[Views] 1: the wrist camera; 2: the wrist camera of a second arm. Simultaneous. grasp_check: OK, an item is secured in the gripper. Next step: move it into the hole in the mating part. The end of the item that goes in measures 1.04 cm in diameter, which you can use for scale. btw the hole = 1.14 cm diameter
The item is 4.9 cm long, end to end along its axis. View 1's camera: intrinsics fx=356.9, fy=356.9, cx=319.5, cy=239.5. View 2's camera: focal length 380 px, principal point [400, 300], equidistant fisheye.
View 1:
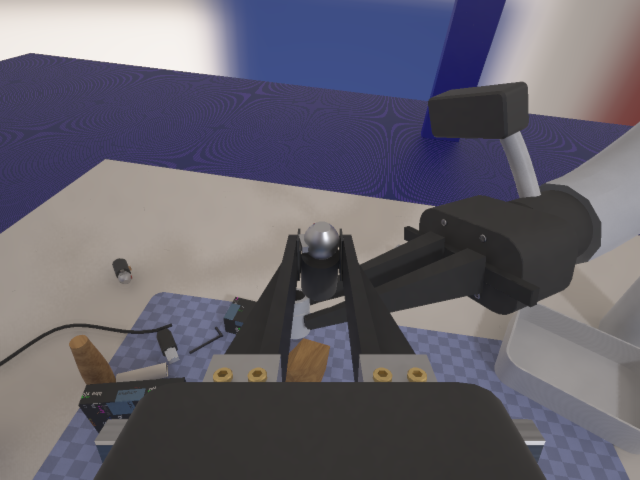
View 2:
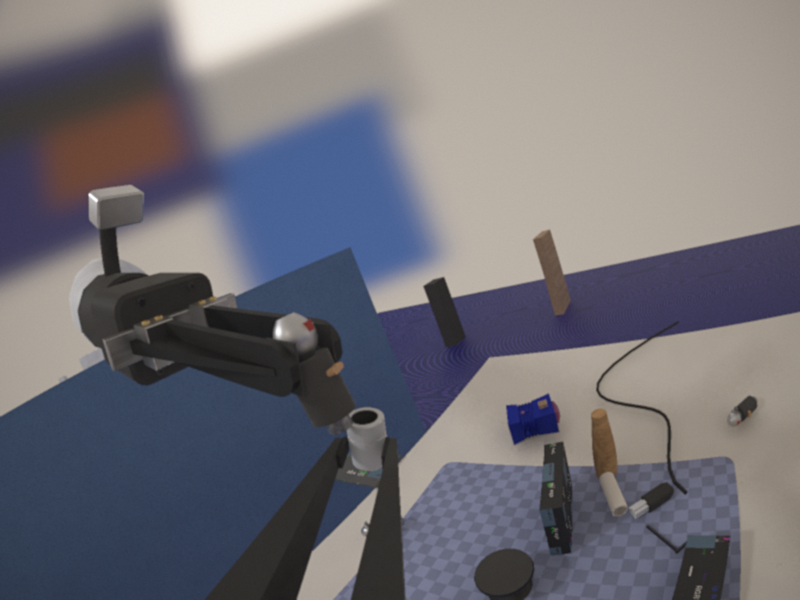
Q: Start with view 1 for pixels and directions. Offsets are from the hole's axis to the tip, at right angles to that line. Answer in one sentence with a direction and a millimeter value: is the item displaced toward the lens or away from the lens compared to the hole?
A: It is displaced 3 mm toward the lens.

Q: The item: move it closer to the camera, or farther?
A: Farther

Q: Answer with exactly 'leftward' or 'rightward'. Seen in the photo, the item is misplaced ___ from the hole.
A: rightward

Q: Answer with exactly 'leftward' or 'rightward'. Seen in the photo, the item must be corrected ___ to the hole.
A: leftward

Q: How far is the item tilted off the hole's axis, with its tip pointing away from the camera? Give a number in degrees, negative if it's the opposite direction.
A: 21

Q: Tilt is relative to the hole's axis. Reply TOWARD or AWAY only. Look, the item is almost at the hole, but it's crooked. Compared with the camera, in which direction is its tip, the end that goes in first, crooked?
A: AWAY
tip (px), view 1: [318, 294]
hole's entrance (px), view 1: [294, 295]
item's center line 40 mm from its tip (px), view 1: [321, 241]
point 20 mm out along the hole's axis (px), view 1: [293, 262]
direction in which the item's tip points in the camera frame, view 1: [-0.04, 0.72, 0.69]
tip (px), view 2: [341, 428]
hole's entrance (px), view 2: [364, 417]
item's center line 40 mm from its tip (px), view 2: [295, 338]
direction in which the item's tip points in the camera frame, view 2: [0.41, 0.91, 0.11]
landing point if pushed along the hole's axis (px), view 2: [342, 432]
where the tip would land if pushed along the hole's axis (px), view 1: [318, 297]

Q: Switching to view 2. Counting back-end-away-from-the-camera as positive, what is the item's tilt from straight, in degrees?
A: 12 degrees

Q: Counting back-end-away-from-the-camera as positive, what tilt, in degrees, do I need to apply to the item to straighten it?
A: -12 degrees
